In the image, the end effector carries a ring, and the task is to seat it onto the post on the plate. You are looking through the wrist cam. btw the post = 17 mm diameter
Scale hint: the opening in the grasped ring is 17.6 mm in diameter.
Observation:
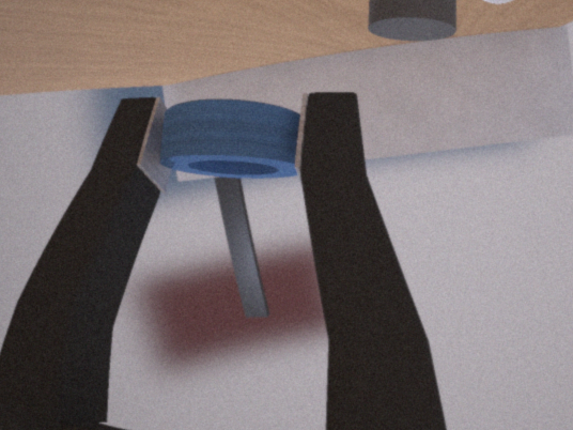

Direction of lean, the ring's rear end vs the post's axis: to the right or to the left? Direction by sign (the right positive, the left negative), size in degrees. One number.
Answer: 0
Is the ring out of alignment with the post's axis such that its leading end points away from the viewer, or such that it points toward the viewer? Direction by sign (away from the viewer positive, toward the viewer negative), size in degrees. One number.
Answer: 11
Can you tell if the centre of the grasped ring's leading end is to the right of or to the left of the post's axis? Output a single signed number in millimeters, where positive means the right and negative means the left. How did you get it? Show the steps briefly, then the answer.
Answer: Leading end at [236, 120], post at [412, 30]
Gap along the axis ≈ 18.4 mm
Pushed straight on, it lands at [242, 26]
Its miss has a component of 171.0 px to the left
Scale that way ≈ 5.17 px/mm
Offset = 171.0 / 5.17 = 33.1 mm
So: -33.1
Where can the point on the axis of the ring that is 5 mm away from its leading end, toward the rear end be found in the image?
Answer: [234, 145]
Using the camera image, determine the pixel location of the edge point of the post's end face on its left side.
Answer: [368, 27]
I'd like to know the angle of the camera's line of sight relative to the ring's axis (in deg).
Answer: 76
